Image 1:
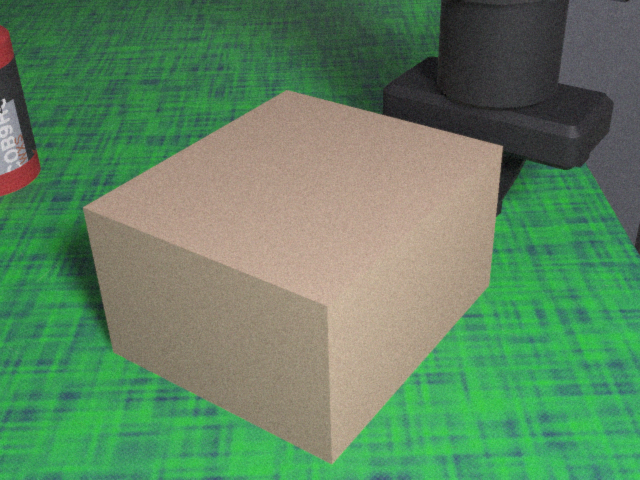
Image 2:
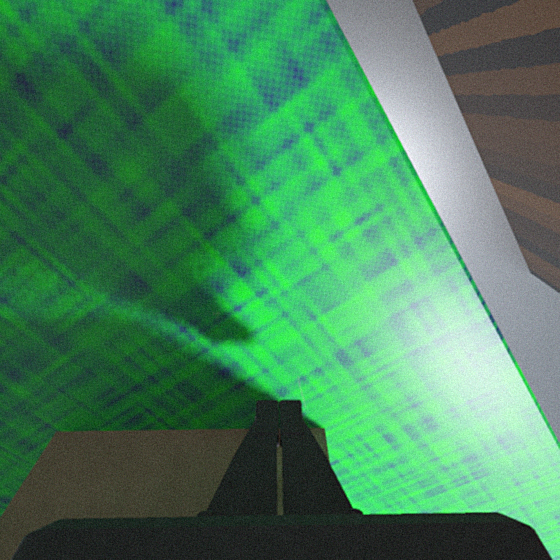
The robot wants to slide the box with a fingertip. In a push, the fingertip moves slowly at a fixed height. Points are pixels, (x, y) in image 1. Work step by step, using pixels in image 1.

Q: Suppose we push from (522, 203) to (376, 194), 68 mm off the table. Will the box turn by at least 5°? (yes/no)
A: Center of mass: (306, 250)
Looking along the push, its line passes 15 mm right of the center of mass.
Pushing on the right turns it counterclockwise.
Answer: yes
